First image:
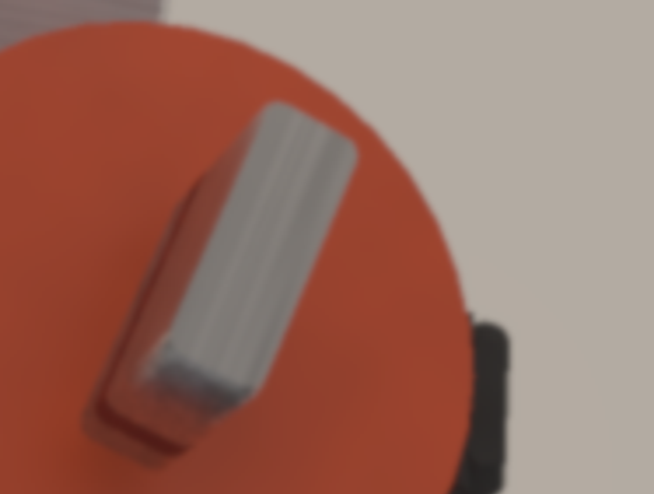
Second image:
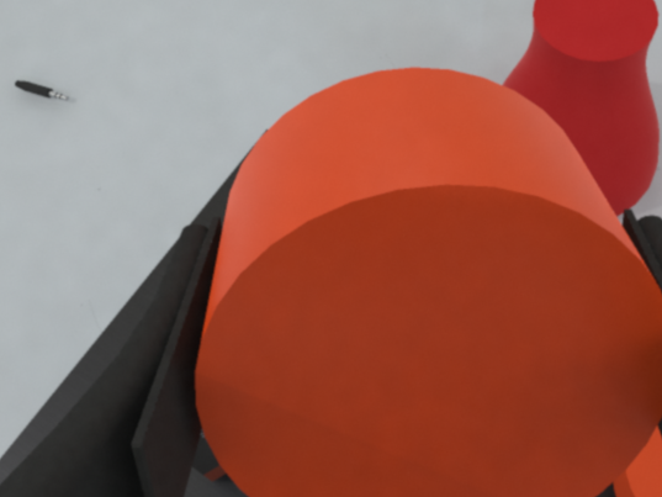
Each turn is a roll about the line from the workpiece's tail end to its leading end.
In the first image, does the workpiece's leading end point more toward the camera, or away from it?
Toward
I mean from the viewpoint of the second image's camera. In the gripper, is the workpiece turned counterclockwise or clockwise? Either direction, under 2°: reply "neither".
Counterclockwise
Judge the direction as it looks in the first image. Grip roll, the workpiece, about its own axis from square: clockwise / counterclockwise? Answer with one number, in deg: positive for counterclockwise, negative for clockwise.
-18
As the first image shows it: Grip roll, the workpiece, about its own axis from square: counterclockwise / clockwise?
Clockwise
